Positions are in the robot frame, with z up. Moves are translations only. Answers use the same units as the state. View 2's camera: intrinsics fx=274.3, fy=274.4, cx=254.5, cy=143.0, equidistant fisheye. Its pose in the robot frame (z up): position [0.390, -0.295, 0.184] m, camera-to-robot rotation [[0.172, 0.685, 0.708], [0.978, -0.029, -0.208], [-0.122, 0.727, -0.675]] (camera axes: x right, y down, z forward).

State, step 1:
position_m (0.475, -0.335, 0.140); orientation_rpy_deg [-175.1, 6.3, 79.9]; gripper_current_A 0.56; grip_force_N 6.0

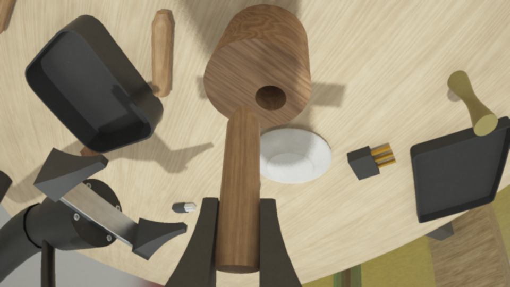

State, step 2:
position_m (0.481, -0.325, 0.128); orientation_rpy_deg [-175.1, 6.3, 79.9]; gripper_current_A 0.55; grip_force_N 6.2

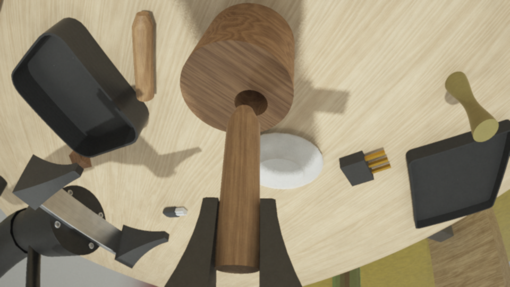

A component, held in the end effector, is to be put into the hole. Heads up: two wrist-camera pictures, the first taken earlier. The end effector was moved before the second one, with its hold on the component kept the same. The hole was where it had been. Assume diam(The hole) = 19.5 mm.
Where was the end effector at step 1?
(0.475, -0.335, 0.140)
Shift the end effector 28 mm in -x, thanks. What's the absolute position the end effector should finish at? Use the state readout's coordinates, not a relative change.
(0.453, -0.325, 0.128)
